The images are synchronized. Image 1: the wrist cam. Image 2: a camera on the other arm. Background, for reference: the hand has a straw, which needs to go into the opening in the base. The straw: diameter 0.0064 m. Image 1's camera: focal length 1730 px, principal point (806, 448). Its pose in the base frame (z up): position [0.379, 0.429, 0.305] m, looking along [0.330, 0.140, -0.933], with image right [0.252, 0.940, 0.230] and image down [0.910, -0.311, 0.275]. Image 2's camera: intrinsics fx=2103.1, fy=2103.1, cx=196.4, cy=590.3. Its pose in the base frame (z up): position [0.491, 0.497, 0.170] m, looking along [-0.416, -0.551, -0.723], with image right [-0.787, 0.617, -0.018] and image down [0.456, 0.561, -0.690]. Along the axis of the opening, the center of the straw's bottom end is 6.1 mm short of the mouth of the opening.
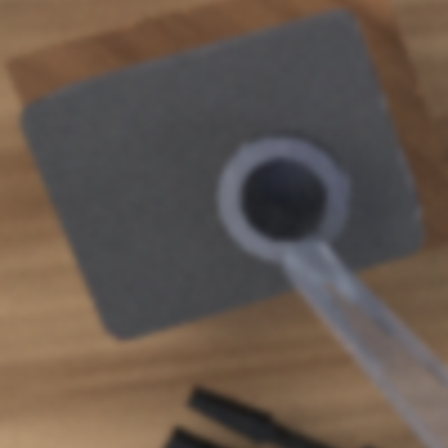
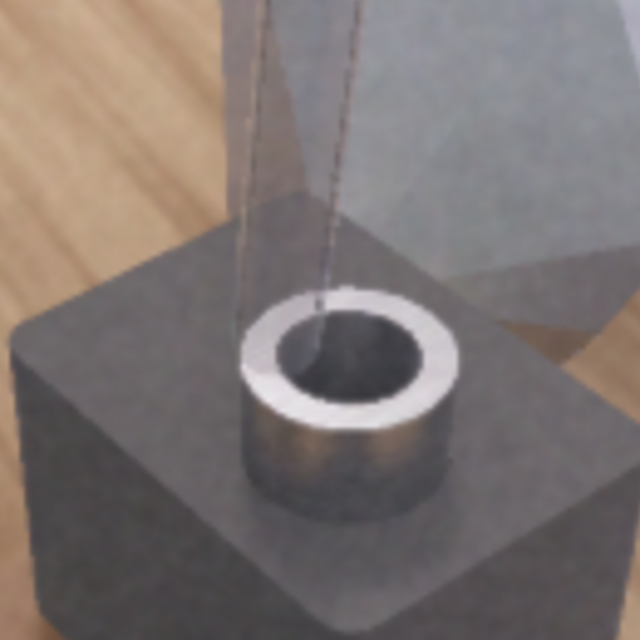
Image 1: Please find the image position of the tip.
(308, 264)

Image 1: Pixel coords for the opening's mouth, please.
(283, 200)

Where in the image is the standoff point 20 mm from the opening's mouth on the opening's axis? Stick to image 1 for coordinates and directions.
(275, 223)

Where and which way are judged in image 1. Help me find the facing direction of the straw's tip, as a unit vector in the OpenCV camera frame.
[-0.41, -0.28, 0.87]

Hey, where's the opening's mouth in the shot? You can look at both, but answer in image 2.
(349, 356)

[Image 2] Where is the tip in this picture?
(275, 342)

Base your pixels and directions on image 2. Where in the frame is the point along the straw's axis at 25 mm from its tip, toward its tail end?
(304, 84)

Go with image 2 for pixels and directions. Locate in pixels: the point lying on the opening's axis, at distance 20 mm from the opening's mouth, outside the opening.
(359, 133)

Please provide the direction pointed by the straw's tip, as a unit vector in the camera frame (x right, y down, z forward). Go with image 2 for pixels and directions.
[-0.04, 0.54, 0.84]

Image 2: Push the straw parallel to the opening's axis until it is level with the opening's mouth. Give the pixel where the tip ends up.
(274, 406)

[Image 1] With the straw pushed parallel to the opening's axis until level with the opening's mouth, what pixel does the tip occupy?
(310, 256)

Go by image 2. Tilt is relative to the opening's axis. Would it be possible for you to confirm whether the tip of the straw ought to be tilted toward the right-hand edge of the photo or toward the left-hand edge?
It ought to be tilted toward the right-hand edge.

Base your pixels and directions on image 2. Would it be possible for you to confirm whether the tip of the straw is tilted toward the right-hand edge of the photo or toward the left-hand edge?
It is tilted toward the left-hand edge.

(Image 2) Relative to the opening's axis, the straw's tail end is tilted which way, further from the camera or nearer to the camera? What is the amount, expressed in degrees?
nearer, 11°

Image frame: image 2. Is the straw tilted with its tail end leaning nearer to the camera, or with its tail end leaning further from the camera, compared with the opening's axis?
nearer

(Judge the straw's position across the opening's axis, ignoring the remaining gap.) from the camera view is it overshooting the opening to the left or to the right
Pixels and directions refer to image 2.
to the left

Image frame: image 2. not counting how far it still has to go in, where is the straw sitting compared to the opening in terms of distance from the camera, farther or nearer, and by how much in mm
nearer, 5.9 mm
